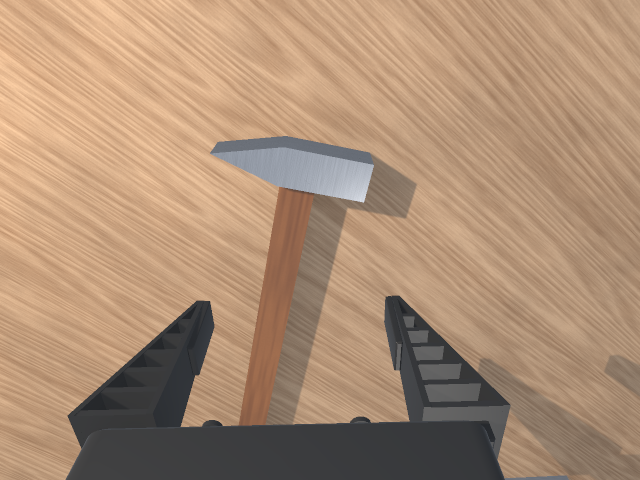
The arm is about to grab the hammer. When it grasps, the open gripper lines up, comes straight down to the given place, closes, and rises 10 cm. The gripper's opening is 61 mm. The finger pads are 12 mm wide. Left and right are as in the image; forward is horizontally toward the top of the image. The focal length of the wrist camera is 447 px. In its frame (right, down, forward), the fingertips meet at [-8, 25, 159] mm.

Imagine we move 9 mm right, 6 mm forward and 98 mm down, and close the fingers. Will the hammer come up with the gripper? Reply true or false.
true

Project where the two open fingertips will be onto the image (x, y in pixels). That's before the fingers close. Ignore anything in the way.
[265, 193] and [377, 189]

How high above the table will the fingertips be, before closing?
7 mm

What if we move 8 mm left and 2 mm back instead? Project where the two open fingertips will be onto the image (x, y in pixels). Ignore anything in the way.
[190, 318] and [361, 313]

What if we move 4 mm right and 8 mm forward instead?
[220, 296] and [396, 291]

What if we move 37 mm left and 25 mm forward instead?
[90, 252] and [275, 247]

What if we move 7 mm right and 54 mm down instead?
[253, 240] and [384, 237]

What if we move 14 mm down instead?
[220, 291] and [379, 286]

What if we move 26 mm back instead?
[219, 367] and [378, 363]

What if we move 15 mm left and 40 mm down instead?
[198, 255] and [338, 252]
